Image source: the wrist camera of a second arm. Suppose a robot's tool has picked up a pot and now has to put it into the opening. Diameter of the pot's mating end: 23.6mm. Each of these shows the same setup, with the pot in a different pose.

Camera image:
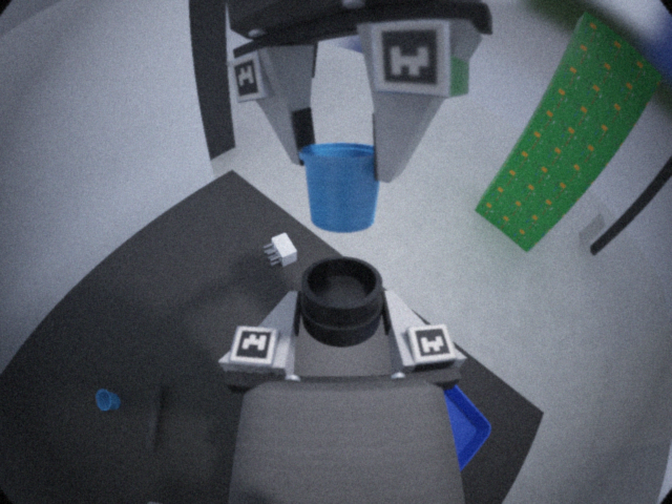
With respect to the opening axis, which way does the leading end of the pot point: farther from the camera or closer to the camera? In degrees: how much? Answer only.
0°
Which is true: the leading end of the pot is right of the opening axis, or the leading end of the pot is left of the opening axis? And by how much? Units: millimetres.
0.0 mm
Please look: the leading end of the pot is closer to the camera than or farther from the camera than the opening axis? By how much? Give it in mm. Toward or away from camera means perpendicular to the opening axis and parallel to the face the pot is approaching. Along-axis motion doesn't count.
0.0 mm
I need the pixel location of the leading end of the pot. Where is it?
[342, 217]
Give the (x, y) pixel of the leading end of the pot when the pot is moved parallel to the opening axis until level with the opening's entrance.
[341, 278]
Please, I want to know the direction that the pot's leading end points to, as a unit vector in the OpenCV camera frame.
[0.00, 0.84, 0.55]

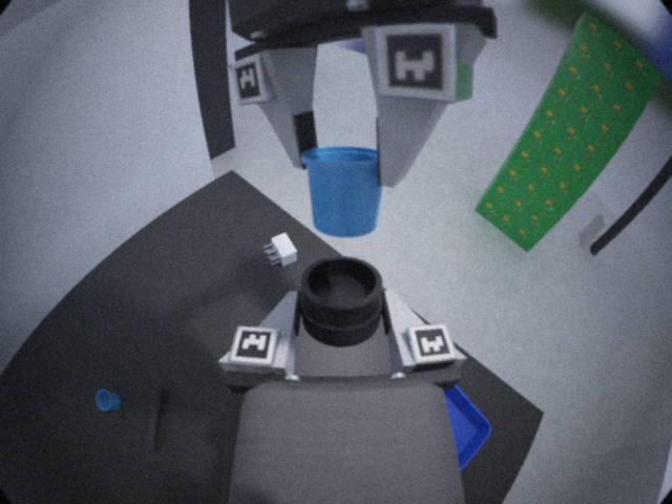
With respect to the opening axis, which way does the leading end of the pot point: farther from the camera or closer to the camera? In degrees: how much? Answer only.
0°
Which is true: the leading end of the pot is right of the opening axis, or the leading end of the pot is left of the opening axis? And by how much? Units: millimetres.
0.9 mm right
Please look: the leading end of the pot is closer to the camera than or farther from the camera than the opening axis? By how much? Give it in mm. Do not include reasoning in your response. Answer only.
1.1 mm closer
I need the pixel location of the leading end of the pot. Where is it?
[345, 221]
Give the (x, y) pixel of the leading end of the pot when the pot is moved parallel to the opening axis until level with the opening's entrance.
[344, 280]
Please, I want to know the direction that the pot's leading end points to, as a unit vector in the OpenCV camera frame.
[0.00, 0.84, 0.54]

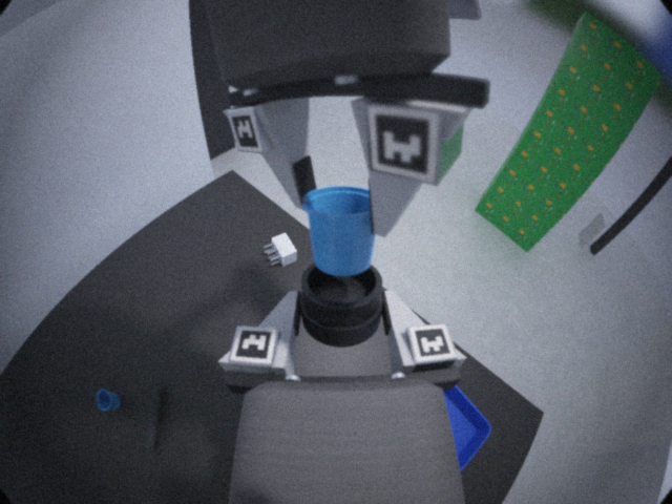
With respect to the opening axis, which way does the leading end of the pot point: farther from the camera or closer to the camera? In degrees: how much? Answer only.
0°
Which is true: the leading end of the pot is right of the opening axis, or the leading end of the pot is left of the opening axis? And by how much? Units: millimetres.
0.2 mm right
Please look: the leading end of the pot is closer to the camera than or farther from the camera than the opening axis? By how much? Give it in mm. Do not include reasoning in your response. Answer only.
0.0 mm
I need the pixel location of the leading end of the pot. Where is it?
[342, 257]
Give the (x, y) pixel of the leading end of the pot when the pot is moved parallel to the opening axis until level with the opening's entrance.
[342, 278]
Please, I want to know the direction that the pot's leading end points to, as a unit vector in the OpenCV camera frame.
[0.00, 0.84, 0.55]

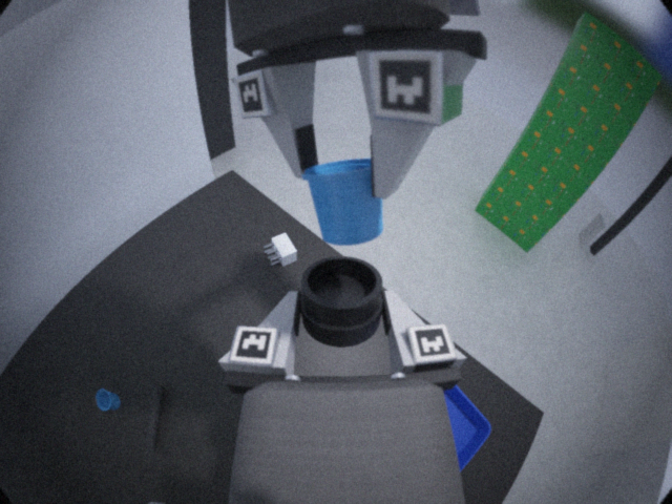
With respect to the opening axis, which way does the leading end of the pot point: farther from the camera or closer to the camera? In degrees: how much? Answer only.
5° closer
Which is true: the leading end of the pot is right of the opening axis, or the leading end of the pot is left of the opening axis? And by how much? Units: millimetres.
3.7 mm right
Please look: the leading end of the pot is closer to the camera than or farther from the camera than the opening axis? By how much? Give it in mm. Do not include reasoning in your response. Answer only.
0.8 mm farther
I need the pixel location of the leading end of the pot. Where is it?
[352, 231]
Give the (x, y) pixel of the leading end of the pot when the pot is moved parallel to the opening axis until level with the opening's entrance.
[350, 277]
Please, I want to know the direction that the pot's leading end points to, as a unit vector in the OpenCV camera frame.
[0.15, 0.87, 0.46]

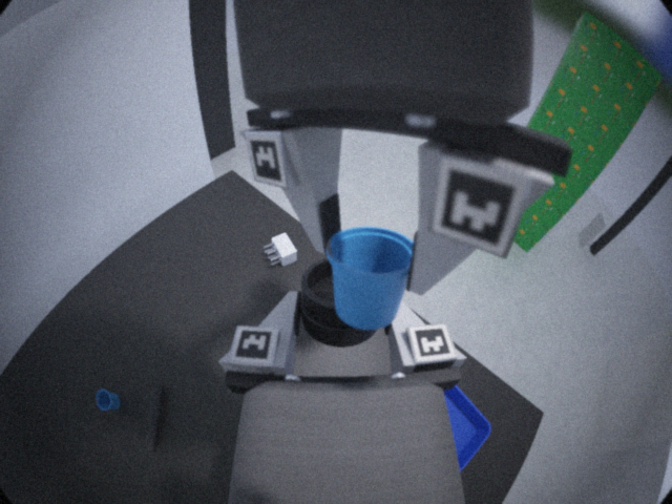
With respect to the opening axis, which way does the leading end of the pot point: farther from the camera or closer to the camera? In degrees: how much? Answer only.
1° closer
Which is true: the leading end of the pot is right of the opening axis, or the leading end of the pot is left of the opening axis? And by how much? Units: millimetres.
10.6 mm right
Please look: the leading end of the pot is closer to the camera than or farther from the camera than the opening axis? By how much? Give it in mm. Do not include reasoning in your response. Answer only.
17.3 mm closer
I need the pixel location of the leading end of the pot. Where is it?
[366, 306]
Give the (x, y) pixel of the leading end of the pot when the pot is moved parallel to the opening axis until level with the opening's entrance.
[366, 308]
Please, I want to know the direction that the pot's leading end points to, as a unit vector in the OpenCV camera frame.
[-0.01, 0.85, 0.53]

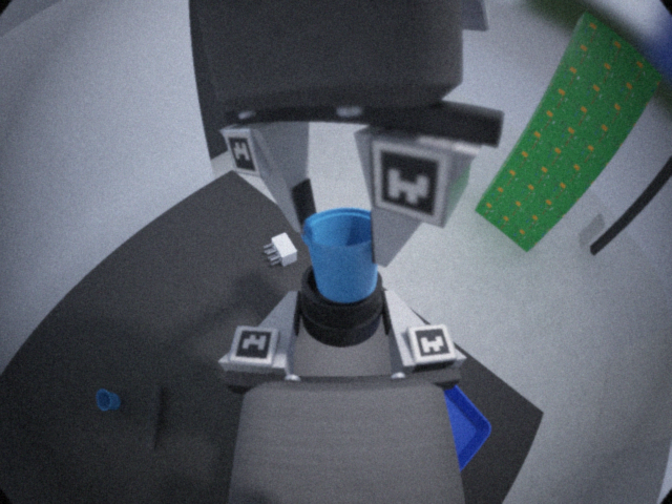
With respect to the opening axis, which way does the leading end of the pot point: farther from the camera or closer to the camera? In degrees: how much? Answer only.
1° farther
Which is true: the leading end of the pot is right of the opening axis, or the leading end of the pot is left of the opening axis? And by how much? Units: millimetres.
2.0 mm right
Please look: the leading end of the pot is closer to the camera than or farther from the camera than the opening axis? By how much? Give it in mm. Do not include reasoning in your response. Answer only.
6.4 mm closer
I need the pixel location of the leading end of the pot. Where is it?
[346, 281]
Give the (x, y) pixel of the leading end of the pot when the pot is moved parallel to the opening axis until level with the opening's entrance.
[346, 288]
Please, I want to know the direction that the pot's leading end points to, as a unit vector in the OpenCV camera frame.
[0.07, 0.83, 0.56]

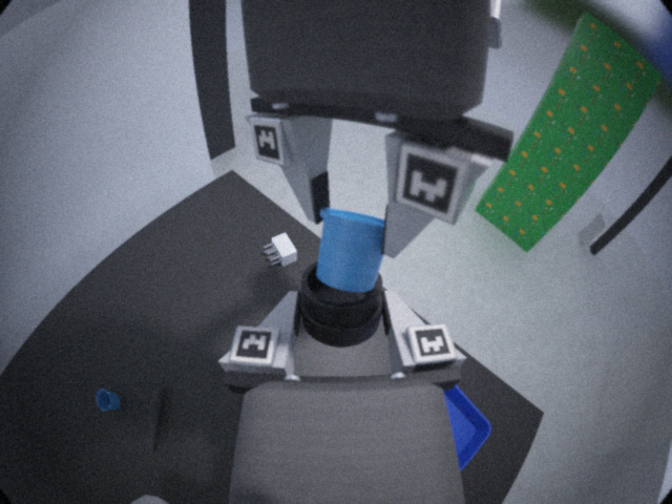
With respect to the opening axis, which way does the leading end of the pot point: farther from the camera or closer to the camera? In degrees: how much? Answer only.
18° closer
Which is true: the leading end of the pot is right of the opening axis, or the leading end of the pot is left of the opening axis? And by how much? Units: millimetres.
1.5 mm right
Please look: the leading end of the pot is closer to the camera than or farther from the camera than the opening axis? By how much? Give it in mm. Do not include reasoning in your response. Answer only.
5.5 mm closer
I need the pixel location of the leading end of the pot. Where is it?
[345, 278]
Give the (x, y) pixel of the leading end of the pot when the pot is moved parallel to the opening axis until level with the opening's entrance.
[345, 287]
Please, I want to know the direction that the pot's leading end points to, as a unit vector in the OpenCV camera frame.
[-0.19, 0.95, 0.26]

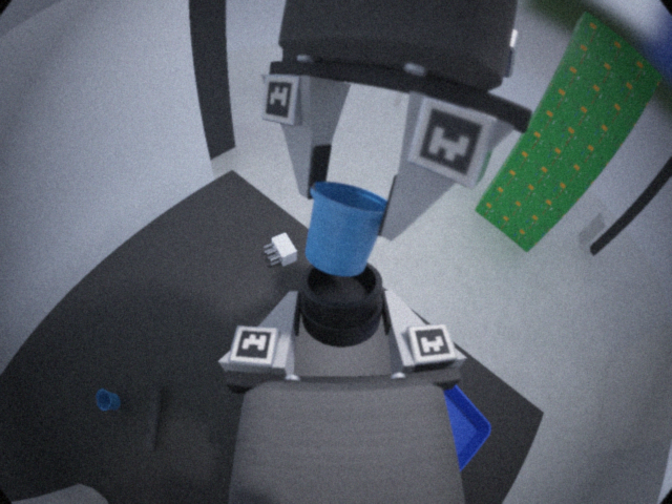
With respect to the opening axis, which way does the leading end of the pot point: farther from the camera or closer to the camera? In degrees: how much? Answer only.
4° closer
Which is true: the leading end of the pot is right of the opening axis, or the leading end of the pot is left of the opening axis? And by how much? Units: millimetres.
2.7 mm left
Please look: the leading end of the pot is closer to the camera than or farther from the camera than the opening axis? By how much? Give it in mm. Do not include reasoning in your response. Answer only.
4.4 mm closer
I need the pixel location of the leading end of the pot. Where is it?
[335, 257]
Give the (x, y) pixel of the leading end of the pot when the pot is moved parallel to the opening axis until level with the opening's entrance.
[335, 285]
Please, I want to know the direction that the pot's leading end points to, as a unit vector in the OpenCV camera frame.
[-0.25, 0.85, 0.47]
